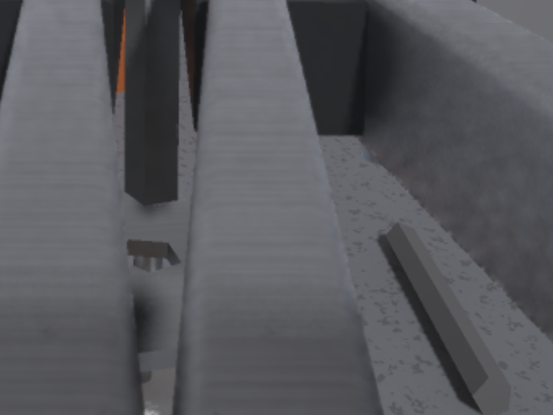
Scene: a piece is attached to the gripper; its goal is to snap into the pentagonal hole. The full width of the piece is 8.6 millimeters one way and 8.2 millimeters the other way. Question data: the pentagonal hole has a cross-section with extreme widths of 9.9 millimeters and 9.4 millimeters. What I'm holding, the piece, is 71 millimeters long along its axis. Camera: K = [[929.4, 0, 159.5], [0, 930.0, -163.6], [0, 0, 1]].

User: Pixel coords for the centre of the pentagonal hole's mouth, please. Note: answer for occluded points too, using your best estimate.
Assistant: [148, 254]
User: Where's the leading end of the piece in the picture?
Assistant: [153, 191]
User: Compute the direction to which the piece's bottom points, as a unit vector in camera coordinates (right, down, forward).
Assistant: [-0.01, 0.99, 0.12]
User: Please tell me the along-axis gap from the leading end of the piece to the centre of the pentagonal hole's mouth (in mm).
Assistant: 8.8 mm
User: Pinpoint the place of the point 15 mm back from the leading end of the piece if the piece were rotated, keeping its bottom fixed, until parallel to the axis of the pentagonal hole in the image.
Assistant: [162, 95]
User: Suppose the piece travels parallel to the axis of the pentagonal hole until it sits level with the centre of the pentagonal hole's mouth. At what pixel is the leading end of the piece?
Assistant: [148, 247]
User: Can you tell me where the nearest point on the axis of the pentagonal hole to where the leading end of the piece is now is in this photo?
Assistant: [154, 197]
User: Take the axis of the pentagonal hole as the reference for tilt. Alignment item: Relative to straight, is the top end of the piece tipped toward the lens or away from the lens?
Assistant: The top end is tipped 3.9° toward the lens.
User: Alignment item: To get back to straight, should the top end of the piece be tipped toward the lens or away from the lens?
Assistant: The top end should be tipped 3.9° away from the lens.
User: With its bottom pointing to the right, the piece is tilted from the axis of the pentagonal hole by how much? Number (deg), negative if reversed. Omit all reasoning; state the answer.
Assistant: +4.5
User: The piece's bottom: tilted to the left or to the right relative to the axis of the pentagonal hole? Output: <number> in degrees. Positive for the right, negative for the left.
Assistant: +4.5
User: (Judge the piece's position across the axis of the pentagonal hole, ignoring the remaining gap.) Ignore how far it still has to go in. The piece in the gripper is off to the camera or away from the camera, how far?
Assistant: Away from the camera, 2.1 mm.
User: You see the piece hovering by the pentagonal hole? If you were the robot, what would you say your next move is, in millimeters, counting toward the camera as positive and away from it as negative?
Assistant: +2.1 mm
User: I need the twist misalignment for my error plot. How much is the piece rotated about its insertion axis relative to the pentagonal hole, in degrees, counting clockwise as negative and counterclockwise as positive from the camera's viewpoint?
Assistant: -18.6°
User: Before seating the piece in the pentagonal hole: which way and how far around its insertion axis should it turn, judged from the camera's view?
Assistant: counterclockwise 18.6°
